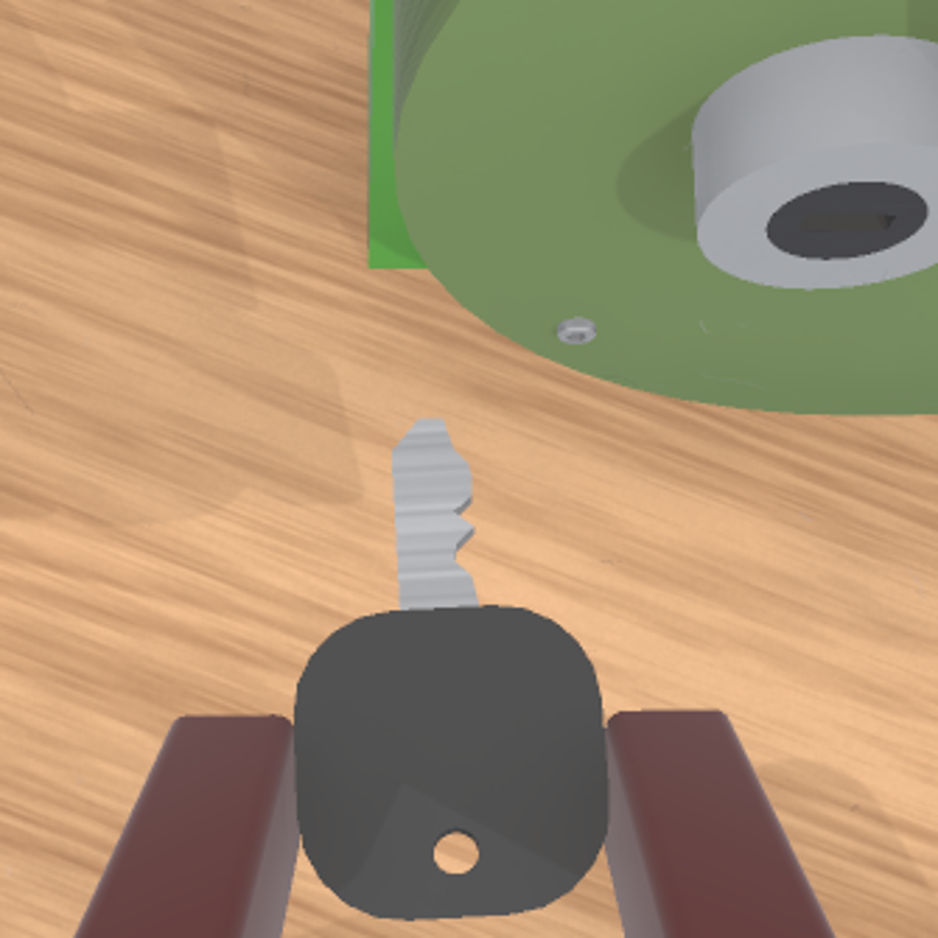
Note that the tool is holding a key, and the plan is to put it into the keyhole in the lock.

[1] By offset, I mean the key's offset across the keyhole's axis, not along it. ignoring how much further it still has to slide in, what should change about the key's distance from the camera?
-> make it closer

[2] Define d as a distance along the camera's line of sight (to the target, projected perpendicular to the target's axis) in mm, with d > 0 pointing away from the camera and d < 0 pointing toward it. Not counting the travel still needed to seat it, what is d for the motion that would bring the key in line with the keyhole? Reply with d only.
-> -11

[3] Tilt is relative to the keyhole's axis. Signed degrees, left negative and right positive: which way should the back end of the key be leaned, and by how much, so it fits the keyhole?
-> -3°

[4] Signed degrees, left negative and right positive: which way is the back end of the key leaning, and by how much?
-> +3°

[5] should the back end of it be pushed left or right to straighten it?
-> left

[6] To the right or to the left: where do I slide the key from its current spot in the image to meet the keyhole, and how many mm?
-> To the right, 37 mm
